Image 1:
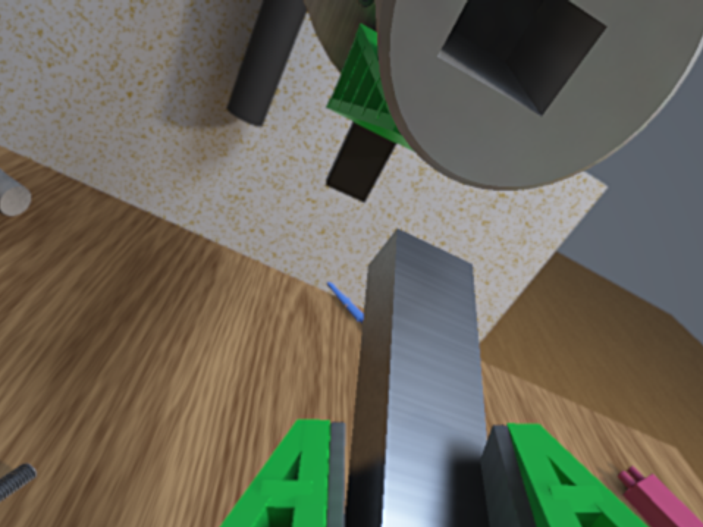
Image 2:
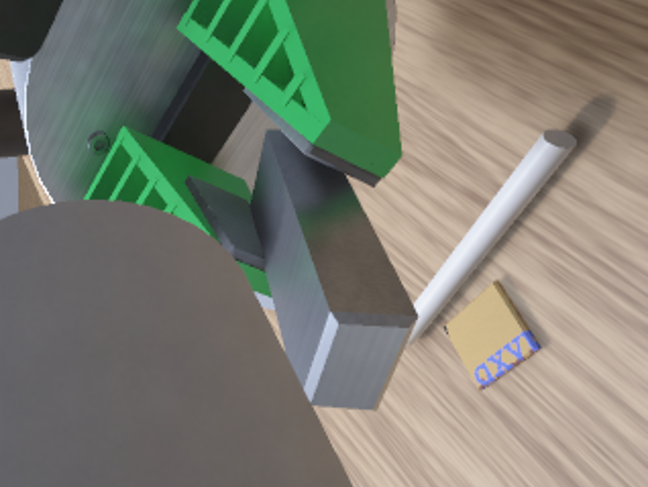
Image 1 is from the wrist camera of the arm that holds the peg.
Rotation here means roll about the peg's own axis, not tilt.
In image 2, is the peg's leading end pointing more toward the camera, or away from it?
toward
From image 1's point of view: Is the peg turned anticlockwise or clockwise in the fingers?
clockwise
